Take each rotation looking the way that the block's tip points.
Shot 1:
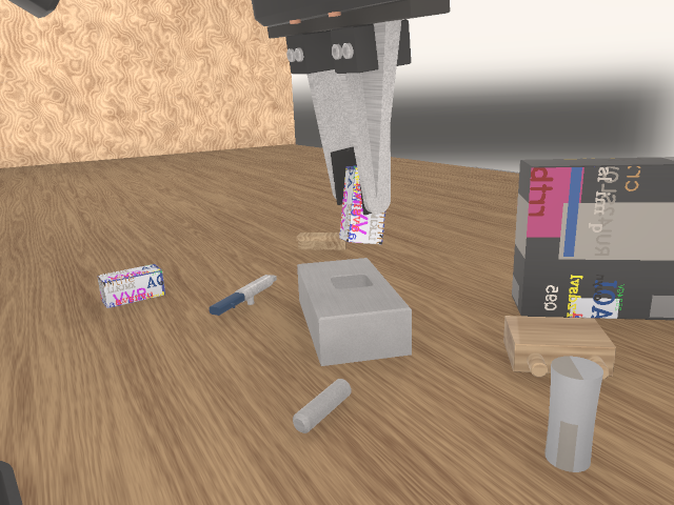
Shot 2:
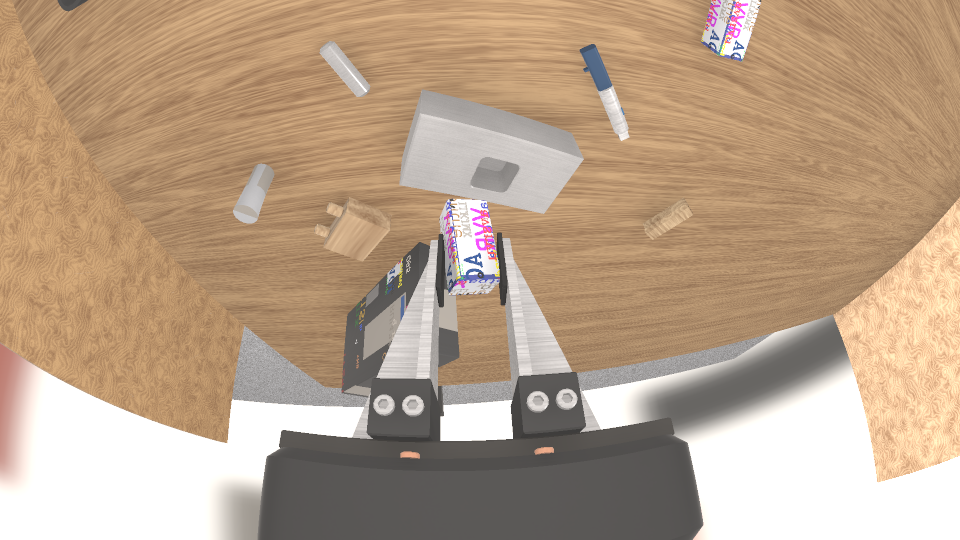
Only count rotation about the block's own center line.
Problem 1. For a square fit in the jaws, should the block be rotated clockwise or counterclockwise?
counterclockwise
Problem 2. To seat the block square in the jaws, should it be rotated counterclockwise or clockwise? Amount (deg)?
18° counterclockwise
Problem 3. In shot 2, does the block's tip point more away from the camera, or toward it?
away
